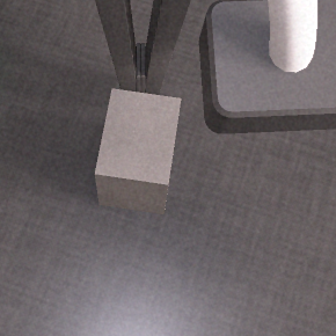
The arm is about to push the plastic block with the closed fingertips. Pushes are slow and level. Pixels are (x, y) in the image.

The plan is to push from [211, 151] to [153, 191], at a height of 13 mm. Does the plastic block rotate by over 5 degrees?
Yes
